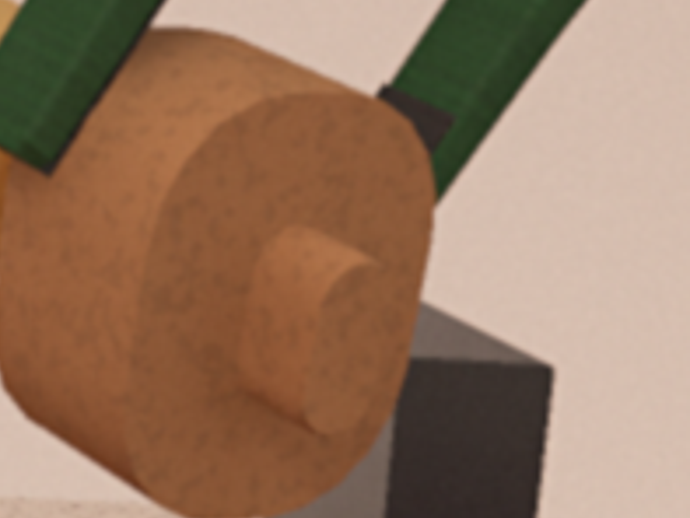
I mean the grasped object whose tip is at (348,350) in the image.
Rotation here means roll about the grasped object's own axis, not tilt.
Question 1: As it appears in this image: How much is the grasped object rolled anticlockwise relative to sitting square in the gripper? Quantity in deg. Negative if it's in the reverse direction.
32
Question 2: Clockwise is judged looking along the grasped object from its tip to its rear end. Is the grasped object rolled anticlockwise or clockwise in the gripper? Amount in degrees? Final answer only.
32° anticlockwise
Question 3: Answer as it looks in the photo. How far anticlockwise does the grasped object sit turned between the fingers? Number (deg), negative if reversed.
32
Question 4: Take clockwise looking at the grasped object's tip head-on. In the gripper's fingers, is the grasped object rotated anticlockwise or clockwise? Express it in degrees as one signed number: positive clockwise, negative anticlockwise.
-32
